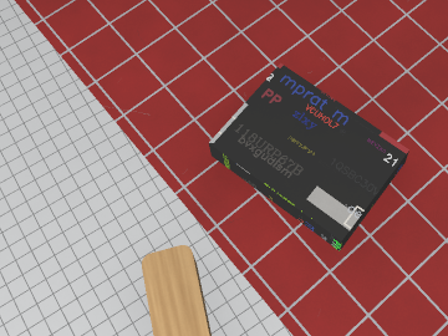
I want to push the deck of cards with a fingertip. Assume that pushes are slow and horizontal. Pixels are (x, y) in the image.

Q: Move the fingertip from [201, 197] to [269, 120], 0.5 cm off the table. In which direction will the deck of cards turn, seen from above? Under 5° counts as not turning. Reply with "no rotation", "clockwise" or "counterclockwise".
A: clockwise
